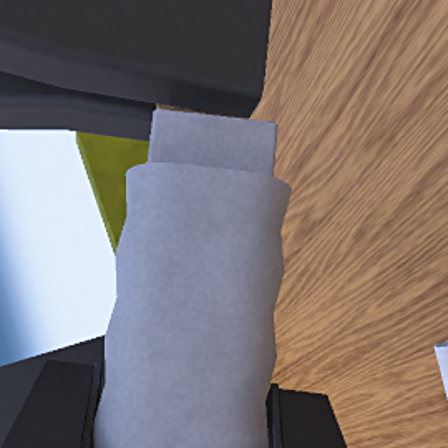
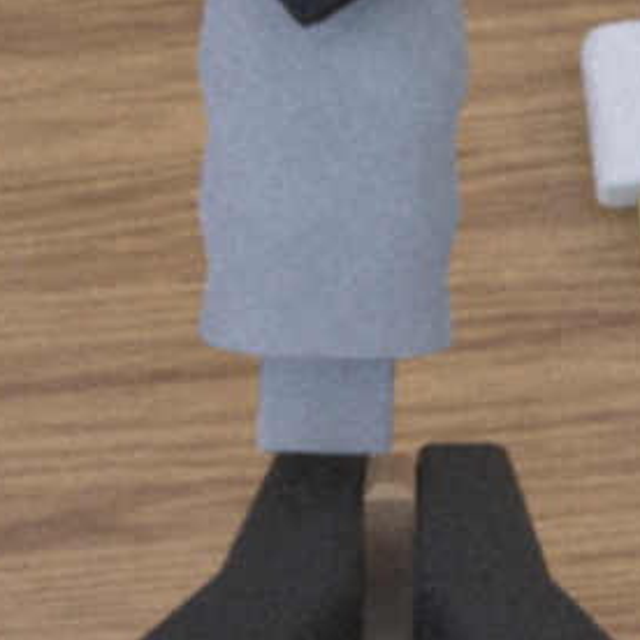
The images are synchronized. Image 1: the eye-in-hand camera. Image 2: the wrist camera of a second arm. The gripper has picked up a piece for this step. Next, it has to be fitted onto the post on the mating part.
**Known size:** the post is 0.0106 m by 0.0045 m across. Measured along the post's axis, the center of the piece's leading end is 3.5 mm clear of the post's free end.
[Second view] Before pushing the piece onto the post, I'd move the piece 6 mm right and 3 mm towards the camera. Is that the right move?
Not yet. Roll the piece 5° clockwise, as seen from its tail end. Then make that move, and push it straight on.
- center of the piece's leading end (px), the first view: [212, 130]
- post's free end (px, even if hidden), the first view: [188, 123]
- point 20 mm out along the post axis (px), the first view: [177, 245]
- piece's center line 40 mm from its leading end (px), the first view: [182, 401]
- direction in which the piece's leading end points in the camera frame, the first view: [0.12, -0.98, 0.17]
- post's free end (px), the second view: [390, 467]
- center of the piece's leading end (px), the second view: [323, 422]
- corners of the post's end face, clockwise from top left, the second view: [380, 452], [403, 453], [402, 483], [377, 482]
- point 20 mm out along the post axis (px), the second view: [392, 254]
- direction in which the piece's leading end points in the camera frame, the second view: [-0.06, 0.94, 0.33]
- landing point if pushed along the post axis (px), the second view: [323, 457]
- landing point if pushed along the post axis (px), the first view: [213, 108]
